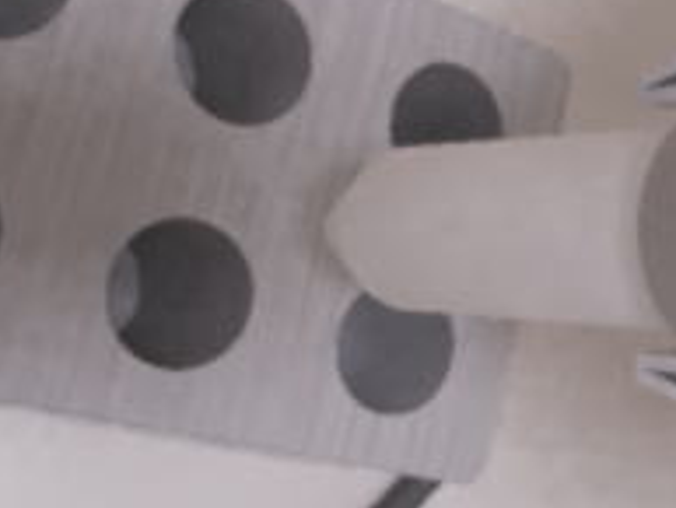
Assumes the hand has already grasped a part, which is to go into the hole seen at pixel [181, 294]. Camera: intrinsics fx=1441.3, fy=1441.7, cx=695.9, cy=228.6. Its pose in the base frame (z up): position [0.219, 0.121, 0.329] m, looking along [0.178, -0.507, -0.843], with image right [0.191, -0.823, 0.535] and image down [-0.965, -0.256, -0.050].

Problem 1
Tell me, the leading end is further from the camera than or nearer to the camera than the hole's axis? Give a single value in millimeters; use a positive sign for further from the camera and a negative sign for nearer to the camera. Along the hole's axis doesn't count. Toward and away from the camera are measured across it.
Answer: 14

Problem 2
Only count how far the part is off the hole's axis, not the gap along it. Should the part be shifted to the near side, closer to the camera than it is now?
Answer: Yes

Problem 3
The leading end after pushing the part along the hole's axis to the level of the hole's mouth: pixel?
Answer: (276,228)

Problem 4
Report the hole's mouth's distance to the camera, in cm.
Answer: 21.4 cm

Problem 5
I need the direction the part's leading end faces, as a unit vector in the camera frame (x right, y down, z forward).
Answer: [-0.69, 0.00, 0.73]

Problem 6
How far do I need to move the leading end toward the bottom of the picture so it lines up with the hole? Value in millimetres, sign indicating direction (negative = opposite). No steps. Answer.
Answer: 10

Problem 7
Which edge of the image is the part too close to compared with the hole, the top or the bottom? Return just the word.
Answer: top

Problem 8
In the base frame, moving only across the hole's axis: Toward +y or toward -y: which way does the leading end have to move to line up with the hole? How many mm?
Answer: +y, 11 mm

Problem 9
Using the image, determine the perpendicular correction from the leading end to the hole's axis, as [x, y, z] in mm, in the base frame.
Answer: [-12.6, 11.2, 2.2]

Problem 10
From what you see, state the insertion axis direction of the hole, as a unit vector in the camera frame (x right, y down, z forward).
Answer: [-0.69, 0.00, 0.73]

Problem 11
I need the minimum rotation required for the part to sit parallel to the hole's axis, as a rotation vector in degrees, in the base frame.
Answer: [0, 0, 0]

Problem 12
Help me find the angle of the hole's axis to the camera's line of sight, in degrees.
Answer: 24°

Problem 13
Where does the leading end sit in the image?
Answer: (340,228)
